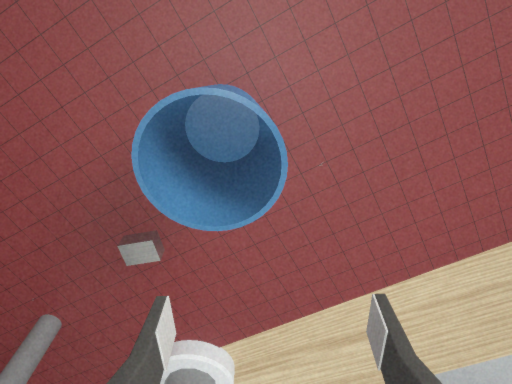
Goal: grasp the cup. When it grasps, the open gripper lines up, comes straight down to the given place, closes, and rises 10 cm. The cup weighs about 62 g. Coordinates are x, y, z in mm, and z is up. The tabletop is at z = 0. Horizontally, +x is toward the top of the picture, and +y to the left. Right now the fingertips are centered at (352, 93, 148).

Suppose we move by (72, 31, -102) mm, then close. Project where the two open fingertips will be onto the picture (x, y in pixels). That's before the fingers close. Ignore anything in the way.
(144, 88) and (286, 84)

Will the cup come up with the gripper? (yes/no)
no

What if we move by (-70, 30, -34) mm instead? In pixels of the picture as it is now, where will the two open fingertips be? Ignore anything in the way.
(148, 353) and (285, 352)

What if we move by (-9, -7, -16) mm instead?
(196, 301) and (371, 299)
